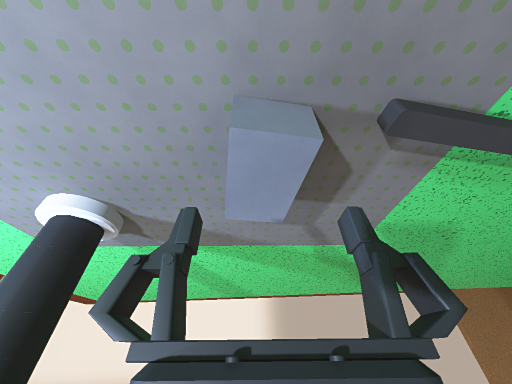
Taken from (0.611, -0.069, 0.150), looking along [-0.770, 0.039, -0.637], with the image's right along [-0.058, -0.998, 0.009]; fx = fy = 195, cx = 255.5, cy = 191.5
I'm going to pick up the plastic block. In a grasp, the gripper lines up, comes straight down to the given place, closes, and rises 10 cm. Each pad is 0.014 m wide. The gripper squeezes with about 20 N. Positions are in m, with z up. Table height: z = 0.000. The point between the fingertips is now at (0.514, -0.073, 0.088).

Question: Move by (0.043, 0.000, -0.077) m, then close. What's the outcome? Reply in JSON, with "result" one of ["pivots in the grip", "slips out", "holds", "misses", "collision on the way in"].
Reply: {"result": "misses"}

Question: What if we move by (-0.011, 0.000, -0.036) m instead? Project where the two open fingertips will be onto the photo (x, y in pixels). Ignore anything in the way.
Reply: (212, 182) and (323, 182)

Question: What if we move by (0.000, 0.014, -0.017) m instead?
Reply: (184, 193) and (312, 192)
